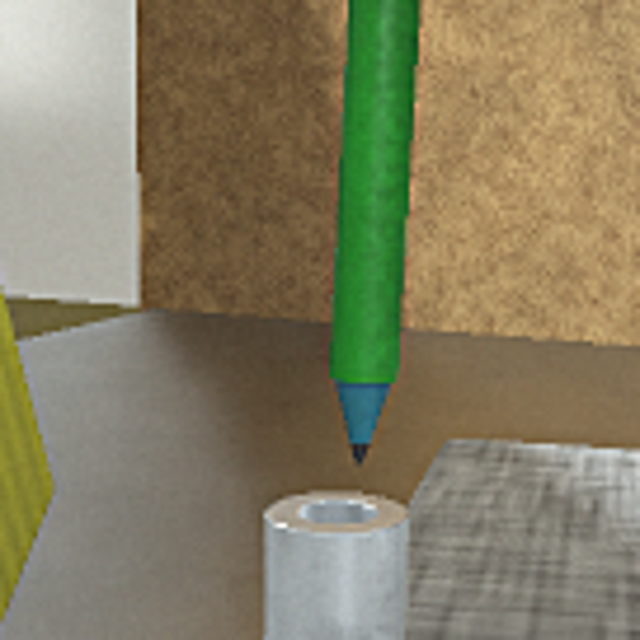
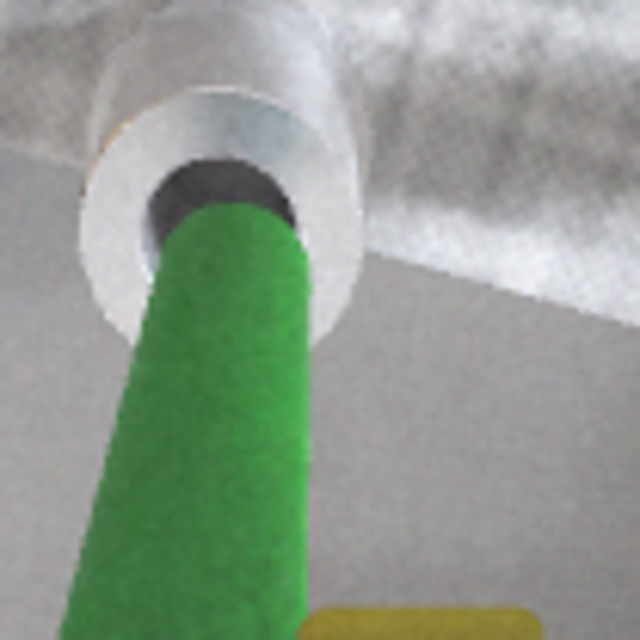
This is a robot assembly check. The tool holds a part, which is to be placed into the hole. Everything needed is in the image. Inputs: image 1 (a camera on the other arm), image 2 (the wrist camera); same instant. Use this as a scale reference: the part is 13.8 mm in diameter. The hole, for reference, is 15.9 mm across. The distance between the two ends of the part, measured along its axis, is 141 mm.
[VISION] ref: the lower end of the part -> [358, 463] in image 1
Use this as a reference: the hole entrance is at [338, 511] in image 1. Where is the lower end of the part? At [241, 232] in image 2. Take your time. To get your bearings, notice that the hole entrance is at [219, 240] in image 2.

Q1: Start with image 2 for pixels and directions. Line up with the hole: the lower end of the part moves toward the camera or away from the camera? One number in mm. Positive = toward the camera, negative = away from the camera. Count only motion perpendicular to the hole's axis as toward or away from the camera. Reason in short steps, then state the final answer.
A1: Image 2: leading end at [241, 232], hole at [219, 240]
Image 1: leading end at [358, 463], hole at [338, 511]
Let g be the gap along the axis, d the offset away from image 2's camera, and s the offset to the right in image 2
s ≈ 2.0 mm
In image 2 it looks -1.0 mm out along the axis: 0.27 g + 0.96 d - 0.02 s = -1.0
In image 1 it looks 9.7 mm out along the axis: 0.96 g + 0.02 d - 0.3 s = 9.7
Solving: g = 10.8 mm, d = -4.0 mm
=> -4.0

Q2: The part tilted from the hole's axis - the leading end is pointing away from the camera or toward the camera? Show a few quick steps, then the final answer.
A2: If it were straight, the part would be seen about 16° from end-on
It's seen about 14° from end-on
Its back end leans 16 - 14 = 2° toward the camera, so its leading end points away from the camera
=> Away
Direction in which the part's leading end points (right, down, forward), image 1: [-0.07, 0.98, 0.17]
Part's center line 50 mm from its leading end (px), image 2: [217, 403]
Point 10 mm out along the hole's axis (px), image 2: [216, 269]
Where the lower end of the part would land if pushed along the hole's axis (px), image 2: [243, 201]
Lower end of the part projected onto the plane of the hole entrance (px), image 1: [357, 515]
